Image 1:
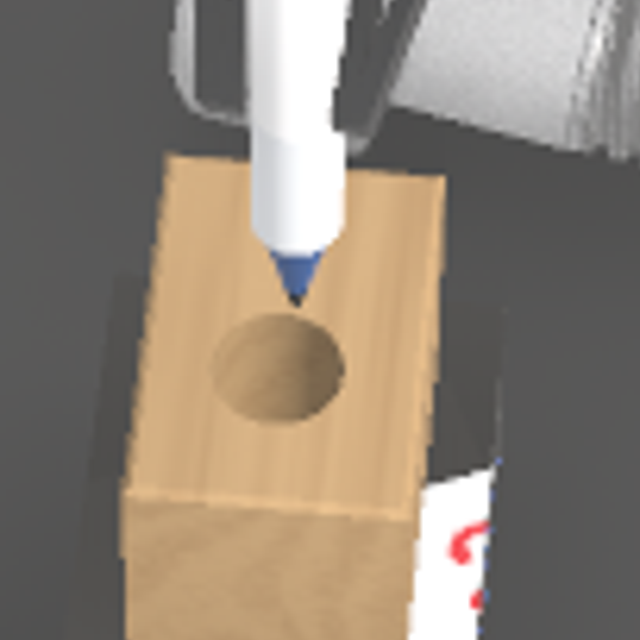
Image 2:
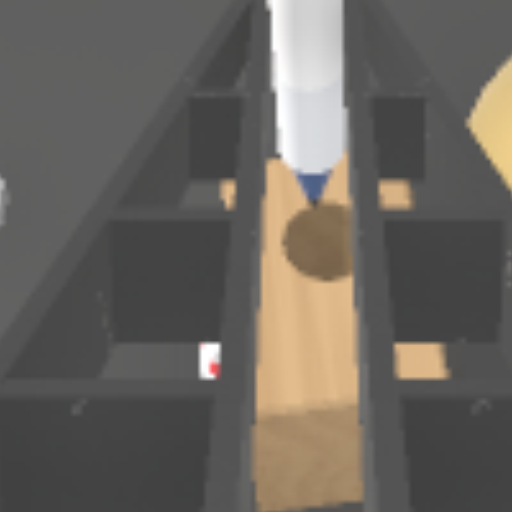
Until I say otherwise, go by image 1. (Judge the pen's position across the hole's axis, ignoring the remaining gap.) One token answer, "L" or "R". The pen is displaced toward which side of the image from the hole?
R
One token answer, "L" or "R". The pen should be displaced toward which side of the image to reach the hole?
L
